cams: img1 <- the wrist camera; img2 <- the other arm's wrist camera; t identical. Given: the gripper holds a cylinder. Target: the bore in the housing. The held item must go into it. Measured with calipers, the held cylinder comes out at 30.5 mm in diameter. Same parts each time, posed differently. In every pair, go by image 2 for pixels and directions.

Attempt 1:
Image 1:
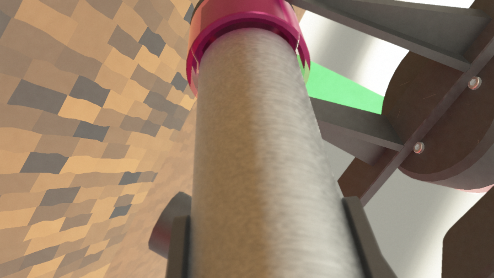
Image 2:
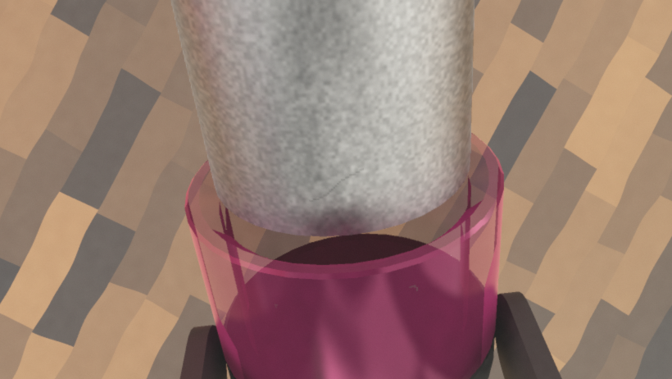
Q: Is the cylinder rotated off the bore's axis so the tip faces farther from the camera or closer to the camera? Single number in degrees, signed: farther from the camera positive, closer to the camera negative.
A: 0
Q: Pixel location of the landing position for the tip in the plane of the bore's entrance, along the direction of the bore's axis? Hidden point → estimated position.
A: [342, 173]
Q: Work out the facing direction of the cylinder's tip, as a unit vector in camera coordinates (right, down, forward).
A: [0.08, 0.83, 0.55]
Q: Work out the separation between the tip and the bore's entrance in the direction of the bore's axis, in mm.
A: 1.9

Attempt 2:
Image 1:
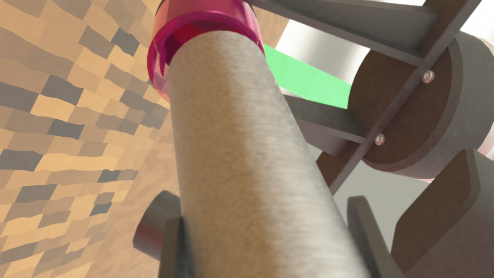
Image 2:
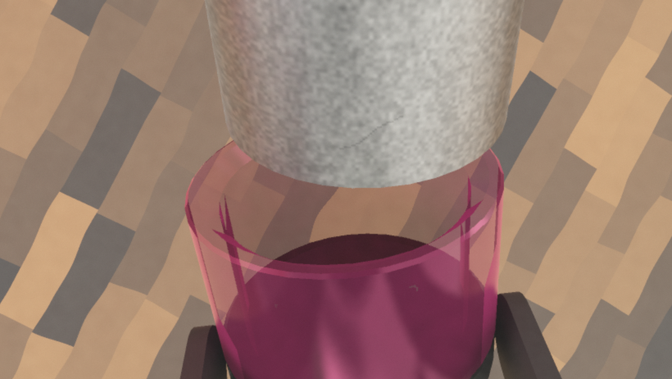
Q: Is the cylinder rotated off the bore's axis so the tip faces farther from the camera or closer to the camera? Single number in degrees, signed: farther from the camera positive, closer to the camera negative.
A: 6
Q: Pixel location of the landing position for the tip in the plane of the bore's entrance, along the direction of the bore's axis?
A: [370, 180]
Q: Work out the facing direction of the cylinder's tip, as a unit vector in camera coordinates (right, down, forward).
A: [0.03, 0.77, 0.64]
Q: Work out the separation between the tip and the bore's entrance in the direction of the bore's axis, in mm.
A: 10.0

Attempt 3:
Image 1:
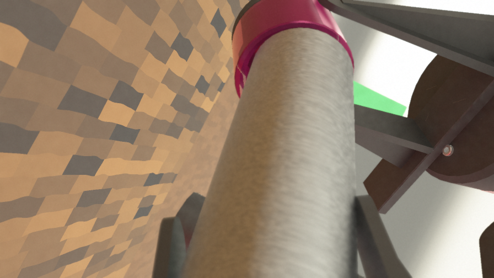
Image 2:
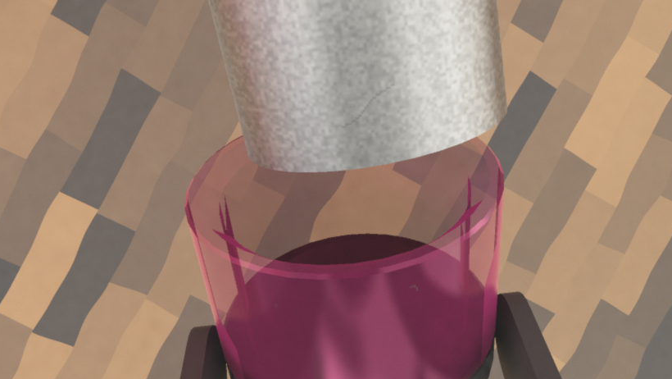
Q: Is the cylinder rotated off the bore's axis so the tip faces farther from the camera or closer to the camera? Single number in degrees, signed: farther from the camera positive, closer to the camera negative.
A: -12
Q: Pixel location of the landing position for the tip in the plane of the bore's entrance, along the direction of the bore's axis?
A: [377, 166]
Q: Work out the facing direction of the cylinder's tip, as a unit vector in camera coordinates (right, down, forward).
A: [0.19, 0.91, 0.36]
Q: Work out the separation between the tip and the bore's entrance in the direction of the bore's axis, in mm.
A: 5.6

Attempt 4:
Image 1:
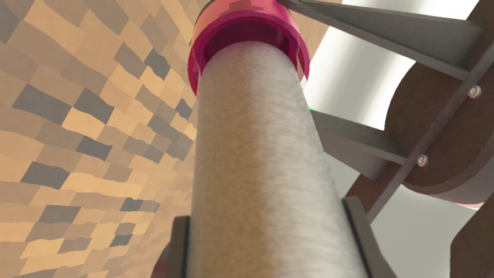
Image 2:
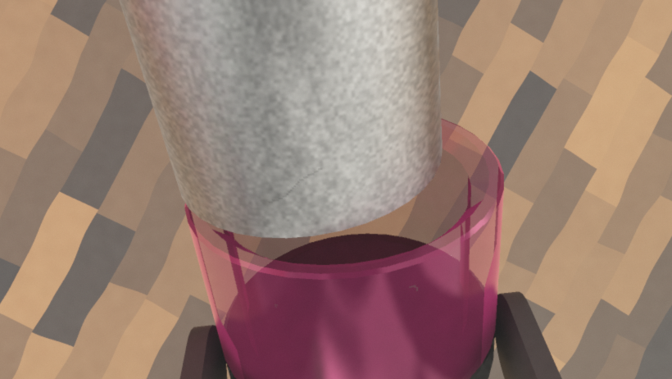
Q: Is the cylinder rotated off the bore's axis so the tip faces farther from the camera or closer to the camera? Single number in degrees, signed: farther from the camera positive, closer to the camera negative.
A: 1
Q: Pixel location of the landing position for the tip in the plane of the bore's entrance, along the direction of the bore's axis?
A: [313, 182]
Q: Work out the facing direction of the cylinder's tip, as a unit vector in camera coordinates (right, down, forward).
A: [0.11, 0.81, 0.57]
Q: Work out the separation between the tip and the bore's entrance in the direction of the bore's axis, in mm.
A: 3.6

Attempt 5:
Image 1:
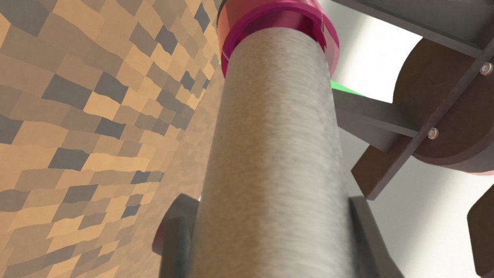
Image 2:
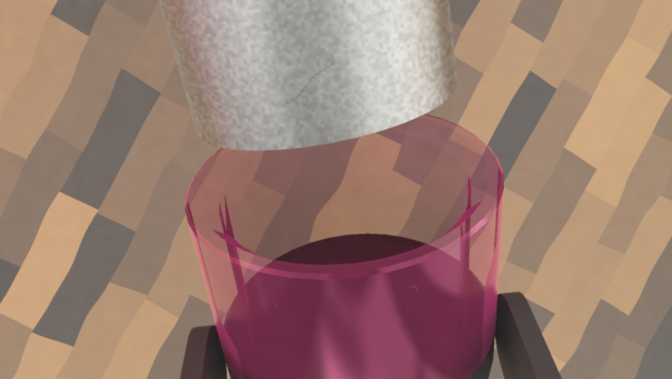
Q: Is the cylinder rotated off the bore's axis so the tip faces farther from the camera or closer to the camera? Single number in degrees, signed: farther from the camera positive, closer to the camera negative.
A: -9
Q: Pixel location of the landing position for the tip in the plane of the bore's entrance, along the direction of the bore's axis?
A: [332, 165]
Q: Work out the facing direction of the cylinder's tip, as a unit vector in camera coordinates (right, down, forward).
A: [0.17, 0.89, 0.42]
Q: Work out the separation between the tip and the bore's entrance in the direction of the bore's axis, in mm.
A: 8.8

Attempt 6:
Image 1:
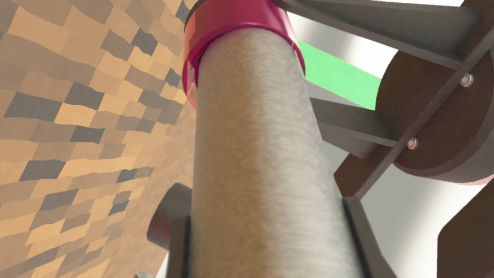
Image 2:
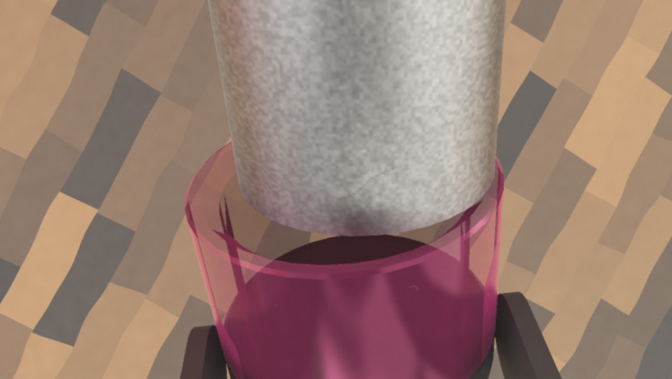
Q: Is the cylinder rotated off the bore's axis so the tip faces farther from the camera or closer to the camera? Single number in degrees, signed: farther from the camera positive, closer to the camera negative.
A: -3
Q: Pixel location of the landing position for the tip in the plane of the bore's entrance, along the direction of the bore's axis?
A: [366, 172]
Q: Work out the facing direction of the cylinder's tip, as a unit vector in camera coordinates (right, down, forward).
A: [0.06, 0.85, 0.52]
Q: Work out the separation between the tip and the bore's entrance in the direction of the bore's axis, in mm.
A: 1.0
